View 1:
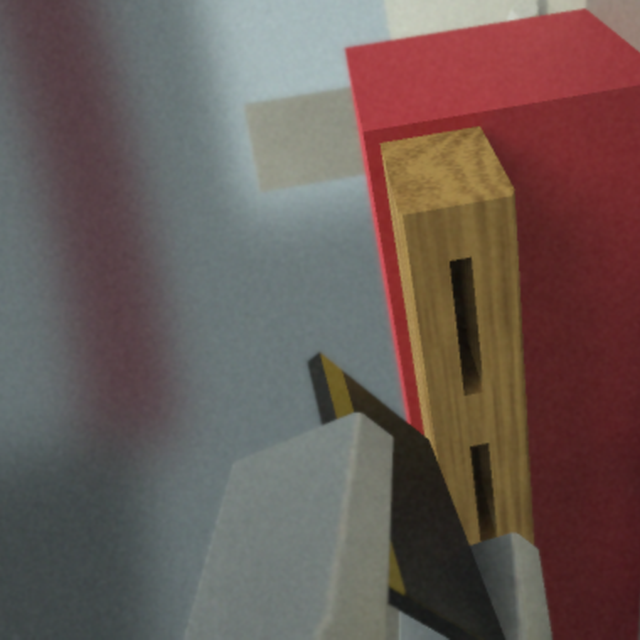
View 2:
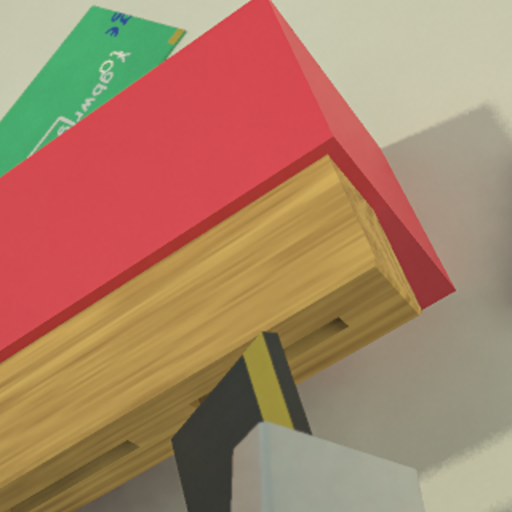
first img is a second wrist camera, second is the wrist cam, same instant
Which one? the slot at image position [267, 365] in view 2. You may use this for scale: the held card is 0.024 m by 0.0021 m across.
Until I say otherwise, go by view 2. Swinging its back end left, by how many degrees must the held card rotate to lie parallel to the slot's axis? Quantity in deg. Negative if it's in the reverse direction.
+1

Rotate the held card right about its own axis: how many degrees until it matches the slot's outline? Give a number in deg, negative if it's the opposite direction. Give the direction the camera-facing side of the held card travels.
+30

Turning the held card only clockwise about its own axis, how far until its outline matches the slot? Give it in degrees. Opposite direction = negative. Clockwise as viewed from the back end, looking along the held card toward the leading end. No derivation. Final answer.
+30

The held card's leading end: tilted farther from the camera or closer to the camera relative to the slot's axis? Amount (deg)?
closer, 7 degrees

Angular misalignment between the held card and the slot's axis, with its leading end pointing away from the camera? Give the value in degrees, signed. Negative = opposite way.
-7

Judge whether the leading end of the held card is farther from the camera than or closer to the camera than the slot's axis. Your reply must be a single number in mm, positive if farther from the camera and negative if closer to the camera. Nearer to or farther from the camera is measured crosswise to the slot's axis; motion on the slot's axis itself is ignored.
-13.7
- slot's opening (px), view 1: (467, 330)
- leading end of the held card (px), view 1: (371, 402)
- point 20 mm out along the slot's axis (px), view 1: (500, 431)
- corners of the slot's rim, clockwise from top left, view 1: (449, 260), (471, 256), (484, 392), (464, 395)
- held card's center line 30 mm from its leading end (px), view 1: (436, 608)
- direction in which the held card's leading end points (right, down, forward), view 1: [-0.26, -0.51, 0.82]
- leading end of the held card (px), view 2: (220, 388)
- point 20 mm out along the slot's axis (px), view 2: (307, 497)
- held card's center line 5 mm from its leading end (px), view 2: (231, 426)
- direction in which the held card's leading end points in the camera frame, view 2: [-0.28, -0.76, 0.59]
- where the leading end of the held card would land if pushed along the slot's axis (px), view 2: (203, 321)
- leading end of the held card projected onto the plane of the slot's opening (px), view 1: (364, 351)

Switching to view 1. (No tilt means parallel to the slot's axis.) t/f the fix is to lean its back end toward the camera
true

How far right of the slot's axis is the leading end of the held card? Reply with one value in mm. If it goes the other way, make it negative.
-15.1

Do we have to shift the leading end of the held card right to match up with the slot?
yes
